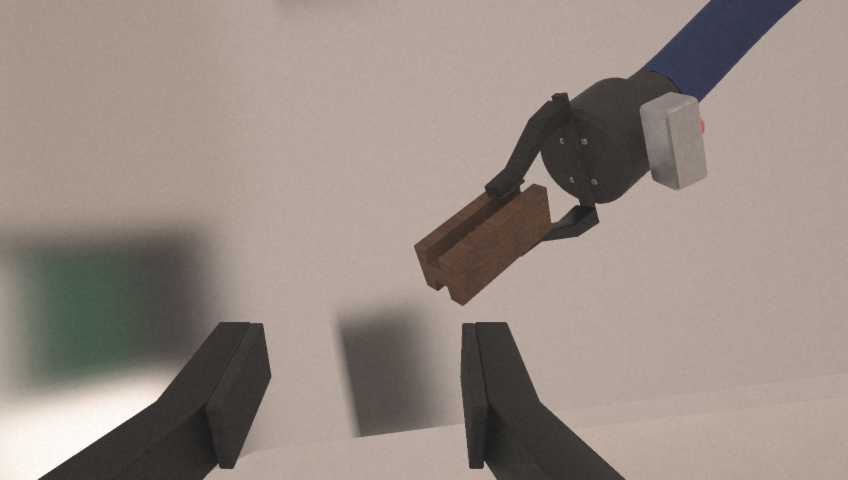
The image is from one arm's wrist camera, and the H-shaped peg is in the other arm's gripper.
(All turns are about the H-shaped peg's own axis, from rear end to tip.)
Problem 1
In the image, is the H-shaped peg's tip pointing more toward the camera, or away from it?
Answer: Toward
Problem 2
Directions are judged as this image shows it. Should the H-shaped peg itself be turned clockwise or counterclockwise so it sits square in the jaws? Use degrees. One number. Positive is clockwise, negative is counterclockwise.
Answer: -10.3
